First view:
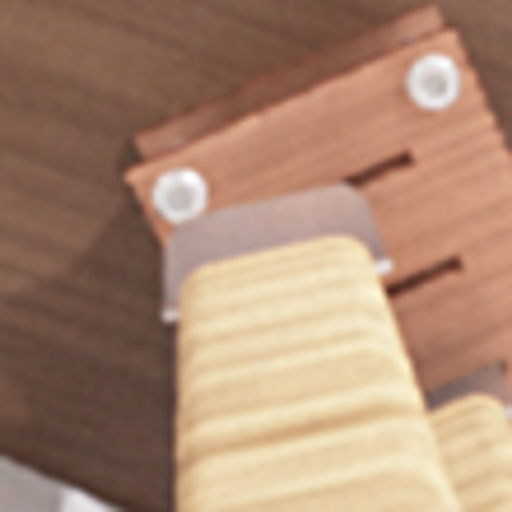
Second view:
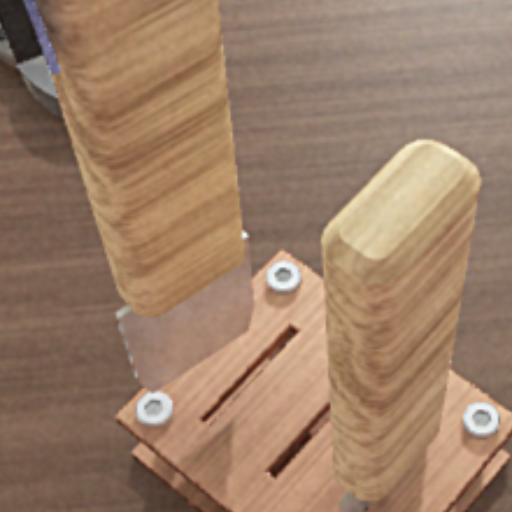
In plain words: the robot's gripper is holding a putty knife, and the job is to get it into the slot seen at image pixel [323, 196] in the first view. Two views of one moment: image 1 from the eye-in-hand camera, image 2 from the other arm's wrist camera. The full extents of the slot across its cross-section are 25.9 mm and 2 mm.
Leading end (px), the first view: (263, 202)
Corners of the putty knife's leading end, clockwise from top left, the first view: (184, 218), (341, 183), (342, 187), (185, 222)
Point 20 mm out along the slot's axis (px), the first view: (333, 246)
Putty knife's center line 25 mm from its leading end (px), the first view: (275, 272)
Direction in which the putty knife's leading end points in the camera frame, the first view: [-0.06, -0.18, 0.98]
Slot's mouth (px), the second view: (250, 373)
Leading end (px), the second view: (200, 361)
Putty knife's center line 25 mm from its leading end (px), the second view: (186, 291)
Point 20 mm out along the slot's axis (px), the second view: (240, 323)
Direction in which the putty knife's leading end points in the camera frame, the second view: [-0.01, 0.45, 0.89]
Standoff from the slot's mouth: 8.9 mm
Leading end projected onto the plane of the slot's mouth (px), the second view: (206, 382)
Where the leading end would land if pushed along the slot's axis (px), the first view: (262, 182)
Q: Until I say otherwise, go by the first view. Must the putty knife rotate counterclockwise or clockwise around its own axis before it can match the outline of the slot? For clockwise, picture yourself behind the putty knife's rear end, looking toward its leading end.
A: Counterclockwise
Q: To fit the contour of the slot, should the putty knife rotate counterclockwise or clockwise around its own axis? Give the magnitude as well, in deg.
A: 12° counterclockwise
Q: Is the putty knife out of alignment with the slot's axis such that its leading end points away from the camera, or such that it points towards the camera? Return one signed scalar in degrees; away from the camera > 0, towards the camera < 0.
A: -1
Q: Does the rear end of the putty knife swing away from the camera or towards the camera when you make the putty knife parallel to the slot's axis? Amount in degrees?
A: 1° towards
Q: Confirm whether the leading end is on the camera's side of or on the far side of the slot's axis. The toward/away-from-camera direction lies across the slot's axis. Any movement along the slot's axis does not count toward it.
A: Camera's side
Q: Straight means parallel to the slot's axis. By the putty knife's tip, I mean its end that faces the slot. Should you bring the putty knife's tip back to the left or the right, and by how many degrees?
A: The right, 2°
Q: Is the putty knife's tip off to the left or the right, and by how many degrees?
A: The left, 2°
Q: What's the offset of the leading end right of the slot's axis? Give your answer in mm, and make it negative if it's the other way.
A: -8.0
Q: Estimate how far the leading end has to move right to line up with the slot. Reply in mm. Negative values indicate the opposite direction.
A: 8.0
